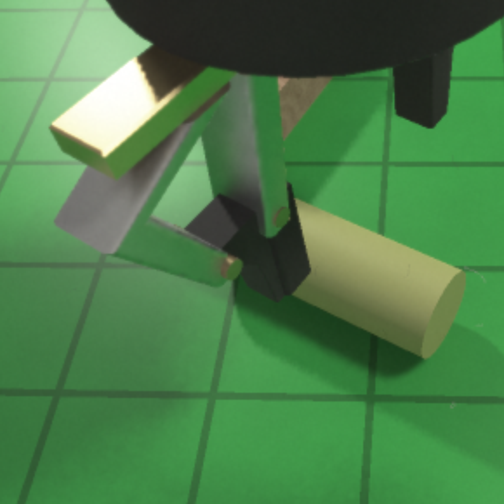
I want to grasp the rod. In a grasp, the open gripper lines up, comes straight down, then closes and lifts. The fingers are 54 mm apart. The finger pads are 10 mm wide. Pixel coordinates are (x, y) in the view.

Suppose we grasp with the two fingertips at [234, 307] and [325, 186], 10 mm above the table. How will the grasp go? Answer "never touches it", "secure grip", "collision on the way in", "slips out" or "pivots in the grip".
secure grip
